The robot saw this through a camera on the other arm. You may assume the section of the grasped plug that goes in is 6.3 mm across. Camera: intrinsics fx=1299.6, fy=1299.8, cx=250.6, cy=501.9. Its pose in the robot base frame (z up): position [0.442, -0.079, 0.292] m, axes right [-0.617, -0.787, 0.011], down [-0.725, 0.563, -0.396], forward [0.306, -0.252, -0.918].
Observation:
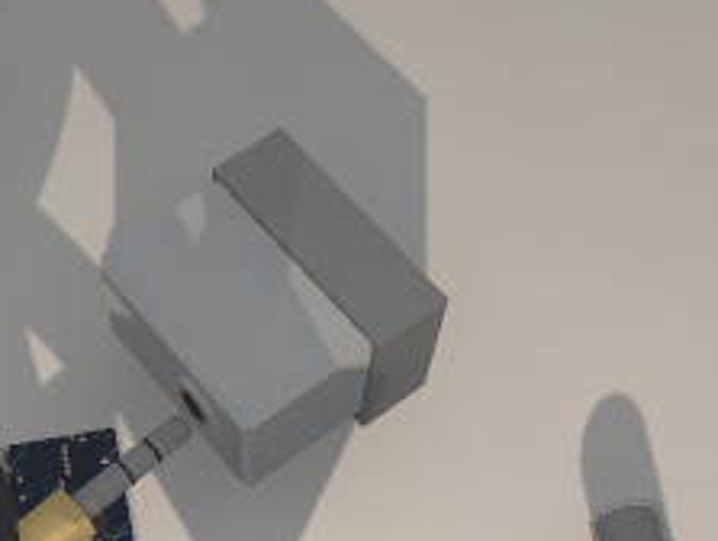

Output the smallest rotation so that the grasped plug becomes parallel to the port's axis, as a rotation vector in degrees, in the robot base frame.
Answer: [2, 0, -4]

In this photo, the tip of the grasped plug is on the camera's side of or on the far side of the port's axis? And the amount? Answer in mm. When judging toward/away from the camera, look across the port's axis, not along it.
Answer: Unclear from this view: probably between 4.0 mm to the camera's side and 7.0 mm to the far side. A closer look or another angle would help.

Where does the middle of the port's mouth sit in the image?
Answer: (192, 406)

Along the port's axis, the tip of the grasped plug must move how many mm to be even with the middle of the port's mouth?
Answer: 2.7 mm

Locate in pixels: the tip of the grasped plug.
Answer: (184, 424)

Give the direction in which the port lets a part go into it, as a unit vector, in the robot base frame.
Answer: [0.00, -1.00, 0.00]

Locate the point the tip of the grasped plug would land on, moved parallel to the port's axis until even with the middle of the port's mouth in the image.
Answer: (194, 417)

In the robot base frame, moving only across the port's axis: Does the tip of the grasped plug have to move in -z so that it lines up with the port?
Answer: No

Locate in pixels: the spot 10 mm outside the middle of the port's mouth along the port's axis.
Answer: (155, 432)

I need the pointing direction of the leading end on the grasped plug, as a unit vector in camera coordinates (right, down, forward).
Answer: [0.74, -0.63, 0.24]

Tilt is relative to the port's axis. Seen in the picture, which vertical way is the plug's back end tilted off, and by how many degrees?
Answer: Down, 5°
